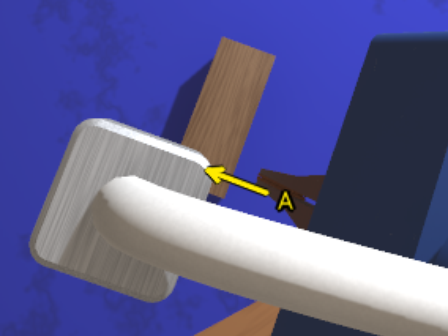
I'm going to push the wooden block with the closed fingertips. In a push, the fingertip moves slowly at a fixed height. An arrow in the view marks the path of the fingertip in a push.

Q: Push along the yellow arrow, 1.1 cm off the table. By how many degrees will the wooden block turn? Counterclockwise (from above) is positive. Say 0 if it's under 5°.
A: -17
